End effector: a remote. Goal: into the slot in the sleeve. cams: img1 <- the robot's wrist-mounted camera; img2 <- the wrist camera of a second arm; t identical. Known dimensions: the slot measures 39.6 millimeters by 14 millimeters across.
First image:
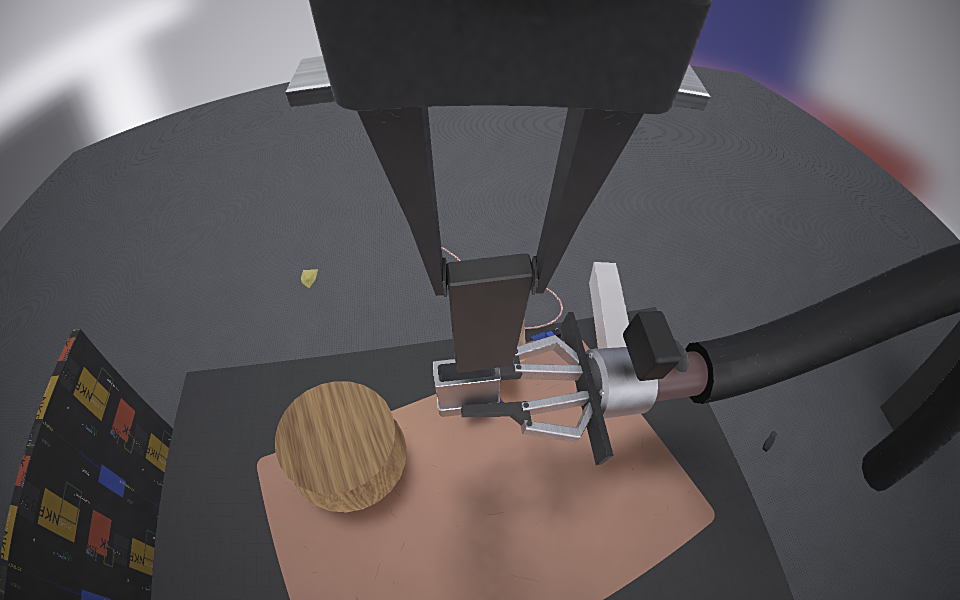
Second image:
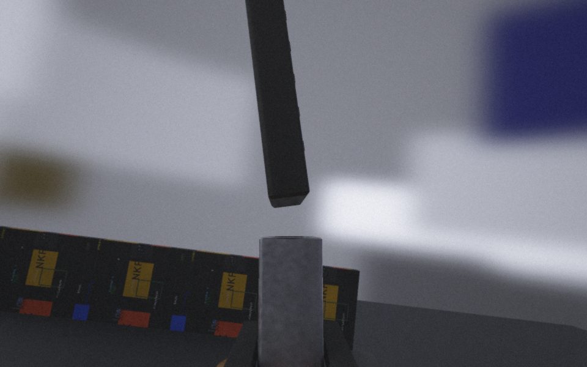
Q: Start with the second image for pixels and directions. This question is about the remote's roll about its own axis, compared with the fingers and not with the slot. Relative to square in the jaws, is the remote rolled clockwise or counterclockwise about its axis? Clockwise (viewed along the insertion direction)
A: Counterclockwise
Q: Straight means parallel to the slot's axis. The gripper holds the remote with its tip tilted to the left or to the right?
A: The tip is tilted to the right.
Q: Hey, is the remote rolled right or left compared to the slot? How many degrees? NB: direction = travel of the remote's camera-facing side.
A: 2 degrees right
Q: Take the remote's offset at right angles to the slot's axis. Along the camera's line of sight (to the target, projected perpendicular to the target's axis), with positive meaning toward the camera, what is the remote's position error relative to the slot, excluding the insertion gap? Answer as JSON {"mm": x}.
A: {"mm": 12.3}
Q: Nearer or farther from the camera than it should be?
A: nearer
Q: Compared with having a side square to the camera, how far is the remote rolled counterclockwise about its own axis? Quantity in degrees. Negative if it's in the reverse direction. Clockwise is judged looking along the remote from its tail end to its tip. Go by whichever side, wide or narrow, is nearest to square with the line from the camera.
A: 2
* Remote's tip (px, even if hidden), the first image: (484, 360)
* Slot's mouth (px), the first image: (466, 370)
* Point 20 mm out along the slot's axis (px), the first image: (465, 356)
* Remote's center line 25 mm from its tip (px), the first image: (485, 346)
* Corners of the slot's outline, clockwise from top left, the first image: (437, 364), (493, 358), (495, 375), (438, 382)
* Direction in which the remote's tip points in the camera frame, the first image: [-0.02, 0.50, 0.87]
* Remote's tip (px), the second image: (288, 202)
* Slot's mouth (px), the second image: (290, 236)
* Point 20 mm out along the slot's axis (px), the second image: (290, 186)
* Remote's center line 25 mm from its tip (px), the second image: (279, 135)
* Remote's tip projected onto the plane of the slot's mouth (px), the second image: (288, 237)
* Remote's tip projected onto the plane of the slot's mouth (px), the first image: (484, 369)
